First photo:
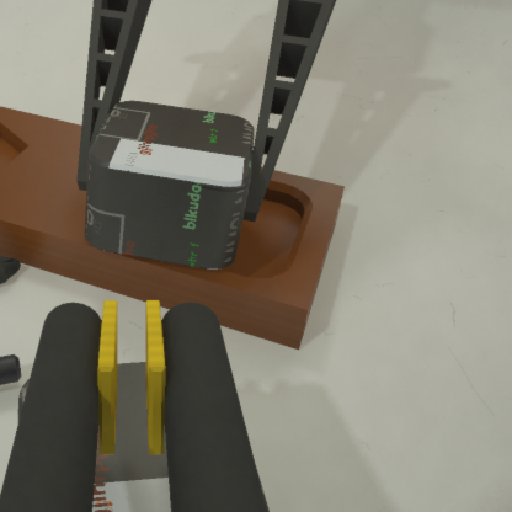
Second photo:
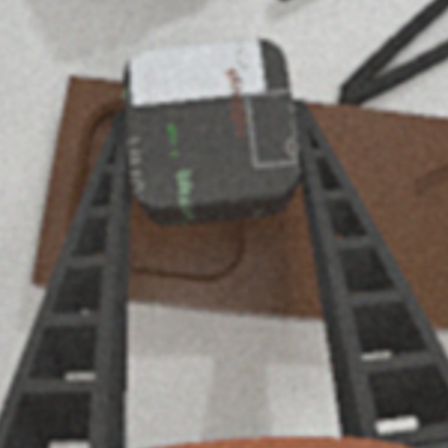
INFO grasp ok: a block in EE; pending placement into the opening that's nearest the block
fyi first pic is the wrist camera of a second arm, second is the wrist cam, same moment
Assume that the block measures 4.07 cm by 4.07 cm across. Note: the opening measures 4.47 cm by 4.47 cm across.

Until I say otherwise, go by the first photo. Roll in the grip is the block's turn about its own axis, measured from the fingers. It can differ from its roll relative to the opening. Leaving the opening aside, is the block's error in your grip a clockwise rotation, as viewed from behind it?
No

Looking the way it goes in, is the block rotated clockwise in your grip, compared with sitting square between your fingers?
No

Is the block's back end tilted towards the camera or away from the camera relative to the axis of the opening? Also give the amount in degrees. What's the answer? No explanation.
3° away

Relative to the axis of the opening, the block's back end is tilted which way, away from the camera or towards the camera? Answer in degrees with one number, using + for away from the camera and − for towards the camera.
3

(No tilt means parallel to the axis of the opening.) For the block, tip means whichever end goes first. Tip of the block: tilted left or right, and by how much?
Left by 2°

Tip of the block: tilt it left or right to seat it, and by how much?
Right by 2°

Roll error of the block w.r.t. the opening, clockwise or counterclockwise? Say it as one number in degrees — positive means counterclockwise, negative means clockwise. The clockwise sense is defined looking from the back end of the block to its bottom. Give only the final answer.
12

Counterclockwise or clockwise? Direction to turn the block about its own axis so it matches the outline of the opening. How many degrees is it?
12° clockwise

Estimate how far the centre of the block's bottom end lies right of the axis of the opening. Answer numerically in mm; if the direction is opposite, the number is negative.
-15.3

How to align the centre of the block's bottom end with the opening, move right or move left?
Right

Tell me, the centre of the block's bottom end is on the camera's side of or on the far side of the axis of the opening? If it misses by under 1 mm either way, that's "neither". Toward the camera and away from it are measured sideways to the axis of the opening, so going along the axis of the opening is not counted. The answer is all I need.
Camera's side
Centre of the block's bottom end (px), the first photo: [166, 219]
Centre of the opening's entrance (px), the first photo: [220, 213]
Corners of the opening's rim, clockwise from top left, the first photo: [174, 160], [311, 193], [278, 280], [119, 235]
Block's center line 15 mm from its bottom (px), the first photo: [171, 174]
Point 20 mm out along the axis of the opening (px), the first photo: [227, 154]
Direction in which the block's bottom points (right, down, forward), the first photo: [-0.08, 0.86, 0.51]
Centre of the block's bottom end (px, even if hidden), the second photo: [212, 149]
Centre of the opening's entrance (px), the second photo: [161, 187]
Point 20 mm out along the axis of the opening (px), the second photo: [157, 165]
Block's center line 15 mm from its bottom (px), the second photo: [211, 133]
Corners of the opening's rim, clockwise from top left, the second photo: [94, 102], [251, 119], [234, 278], [67, 257]
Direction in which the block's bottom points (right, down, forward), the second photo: [0.03, 0.30, 0.95]
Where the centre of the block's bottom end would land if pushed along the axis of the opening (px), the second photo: [212, 151]
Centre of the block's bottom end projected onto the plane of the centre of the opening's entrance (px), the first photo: [165, 224]
